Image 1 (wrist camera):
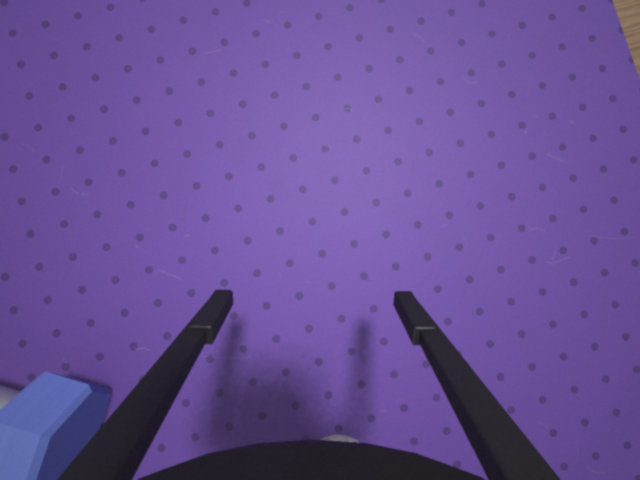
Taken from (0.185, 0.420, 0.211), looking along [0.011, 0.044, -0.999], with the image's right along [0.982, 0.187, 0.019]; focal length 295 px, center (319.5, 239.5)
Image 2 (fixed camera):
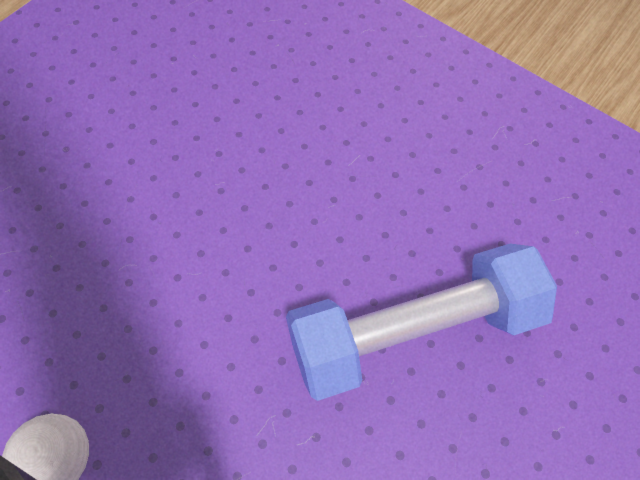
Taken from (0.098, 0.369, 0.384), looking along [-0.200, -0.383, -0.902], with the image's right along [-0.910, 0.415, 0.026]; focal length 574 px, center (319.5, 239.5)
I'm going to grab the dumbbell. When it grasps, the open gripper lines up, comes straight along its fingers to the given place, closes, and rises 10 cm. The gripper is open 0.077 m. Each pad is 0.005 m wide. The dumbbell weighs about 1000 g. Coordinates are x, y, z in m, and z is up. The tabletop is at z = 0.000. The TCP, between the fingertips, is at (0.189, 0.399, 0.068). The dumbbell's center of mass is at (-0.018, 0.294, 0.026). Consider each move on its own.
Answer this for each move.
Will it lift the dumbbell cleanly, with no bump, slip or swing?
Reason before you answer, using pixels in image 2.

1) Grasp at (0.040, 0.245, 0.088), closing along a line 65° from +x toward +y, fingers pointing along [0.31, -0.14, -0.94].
Open fingertips: (307, 312) and (309, 188)
Their height above the table: 0.088 m
Way in: clear.
Between the pads: nothing. They close 0.121 m to the side of it.
Answer: No

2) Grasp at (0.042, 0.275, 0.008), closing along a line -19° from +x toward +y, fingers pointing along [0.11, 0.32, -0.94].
Open fingertips: (265, 339) and (379, 330)
Their height above the table: 0.008 m
Way in: a finger hits the dumbbell at (395, 308).
Answer: No
